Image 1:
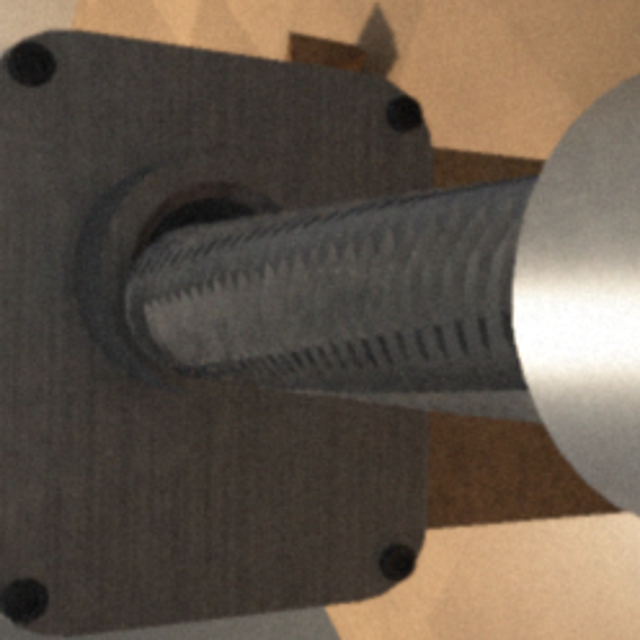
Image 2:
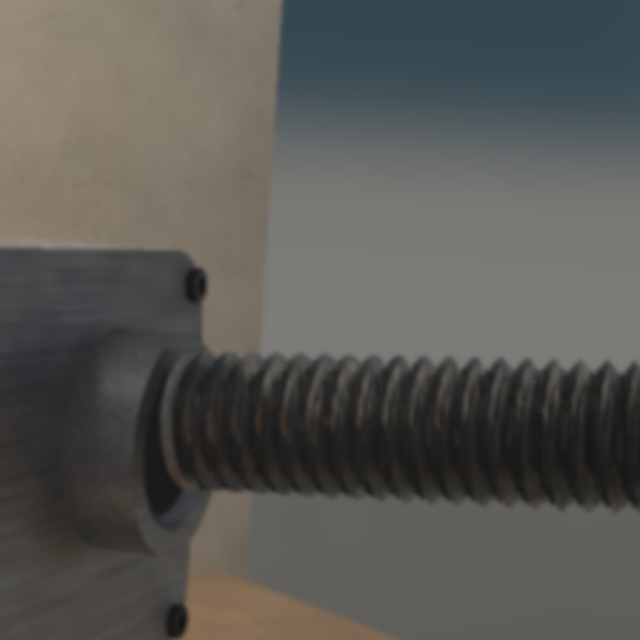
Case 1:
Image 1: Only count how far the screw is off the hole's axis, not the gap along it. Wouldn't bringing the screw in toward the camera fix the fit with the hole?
No
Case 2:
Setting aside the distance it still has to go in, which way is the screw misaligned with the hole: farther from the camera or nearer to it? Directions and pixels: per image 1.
Nearer
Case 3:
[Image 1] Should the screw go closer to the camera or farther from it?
Farther
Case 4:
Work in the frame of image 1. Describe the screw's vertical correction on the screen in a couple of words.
Move it up
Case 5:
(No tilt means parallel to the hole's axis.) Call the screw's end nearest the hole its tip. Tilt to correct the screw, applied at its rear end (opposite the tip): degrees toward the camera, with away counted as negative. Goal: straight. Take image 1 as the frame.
-4°
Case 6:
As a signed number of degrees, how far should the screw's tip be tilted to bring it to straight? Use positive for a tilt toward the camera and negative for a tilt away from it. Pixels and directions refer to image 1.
+4°
